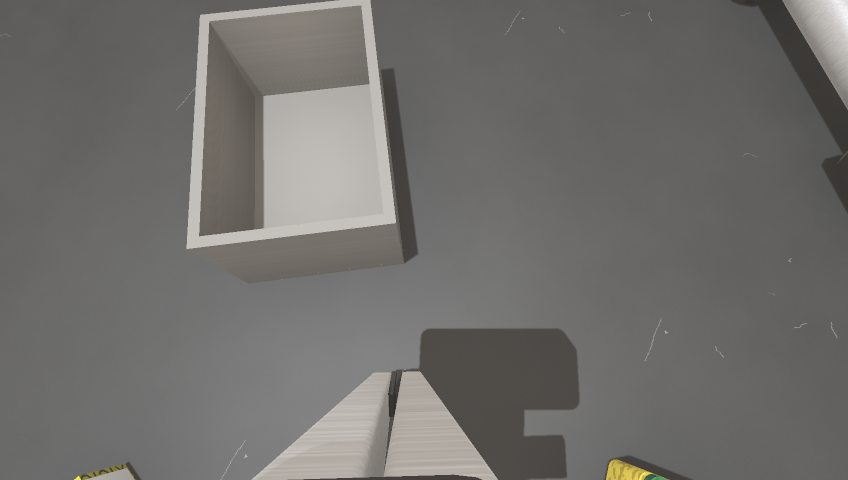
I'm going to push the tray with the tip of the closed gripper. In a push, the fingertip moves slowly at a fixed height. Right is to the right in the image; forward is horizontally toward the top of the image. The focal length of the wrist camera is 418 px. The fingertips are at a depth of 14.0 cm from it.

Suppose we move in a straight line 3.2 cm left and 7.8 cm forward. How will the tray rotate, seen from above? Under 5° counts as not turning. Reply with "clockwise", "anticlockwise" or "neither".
neither

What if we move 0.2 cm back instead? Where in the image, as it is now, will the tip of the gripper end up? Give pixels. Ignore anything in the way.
(397, 387)
